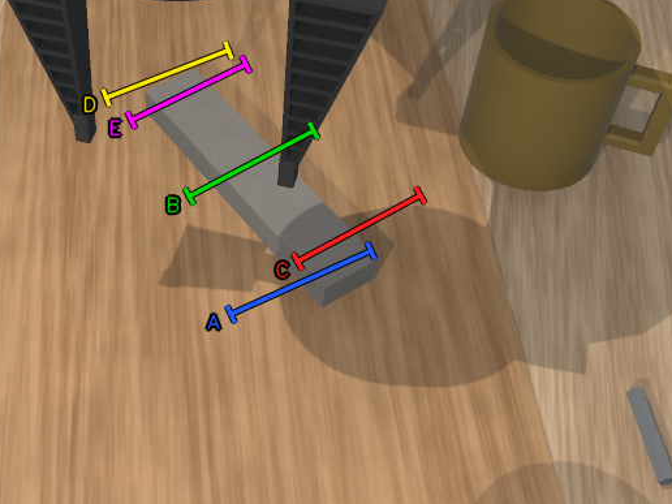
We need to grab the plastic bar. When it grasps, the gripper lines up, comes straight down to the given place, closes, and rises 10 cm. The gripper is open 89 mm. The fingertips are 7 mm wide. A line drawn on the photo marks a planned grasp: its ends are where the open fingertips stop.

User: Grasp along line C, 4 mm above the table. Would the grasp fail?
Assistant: Yes.
